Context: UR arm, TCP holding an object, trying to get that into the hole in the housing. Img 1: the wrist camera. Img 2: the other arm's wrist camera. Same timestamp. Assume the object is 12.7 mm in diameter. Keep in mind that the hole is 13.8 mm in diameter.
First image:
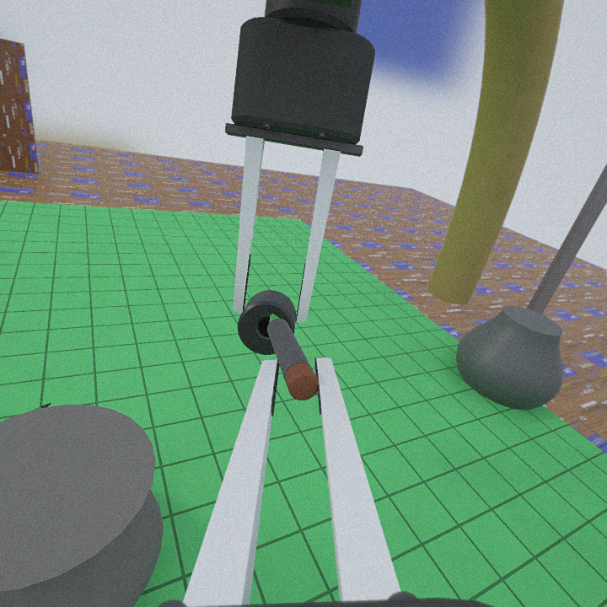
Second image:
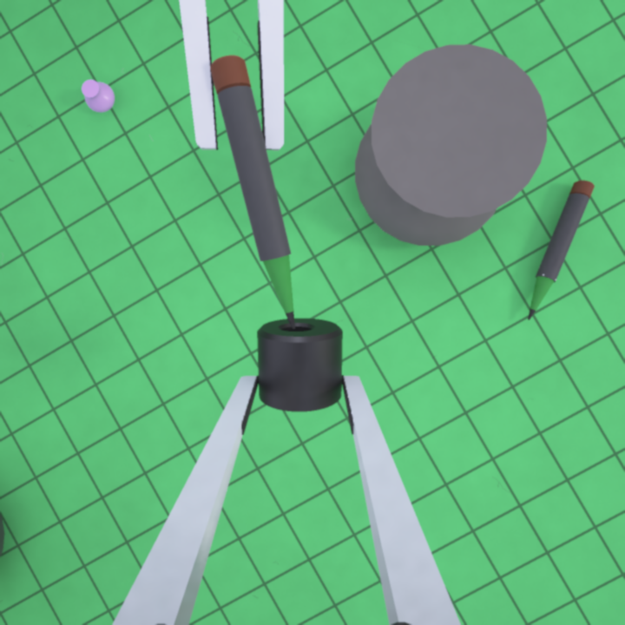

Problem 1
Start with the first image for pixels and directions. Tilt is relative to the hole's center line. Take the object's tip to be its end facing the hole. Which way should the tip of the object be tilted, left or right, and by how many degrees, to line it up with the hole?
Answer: Right, 12 degrees

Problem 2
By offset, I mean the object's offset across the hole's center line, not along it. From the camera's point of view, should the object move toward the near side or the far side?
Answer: Toward the far side.

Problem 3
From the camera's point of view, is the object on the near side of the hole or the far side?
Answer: The near side.
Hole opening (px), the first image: (268, 328)
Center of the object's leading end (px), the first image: (271, 313)
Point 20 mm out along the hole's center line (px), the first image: (264, 339)
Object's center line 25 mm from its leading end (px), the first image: (276, 325)
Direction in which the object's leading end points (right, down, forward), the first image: [-0.21, -0.27, 0.94]
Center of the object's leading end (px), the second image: (293, 328)
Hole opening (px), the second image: (296, 327)
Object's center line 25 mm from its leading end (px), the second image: (278, 270)
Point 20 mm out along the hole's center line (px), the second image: (296, 282)
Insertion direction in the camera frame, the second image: [0.00, 0.98, 0.20]
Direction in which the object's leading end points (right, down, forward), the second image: [0.22, 0.95, 0.23]
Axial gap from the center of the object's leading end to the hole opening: 2 mm
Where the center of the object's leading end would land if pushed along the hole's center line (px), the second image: (293, 333)
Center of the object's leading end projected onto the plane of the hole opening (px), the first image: (271, 312)

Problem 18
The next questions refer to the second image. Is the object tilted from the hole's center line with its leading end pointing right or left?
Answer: Right

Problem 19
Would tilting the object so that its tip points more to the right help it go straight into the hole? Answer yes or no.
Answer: no
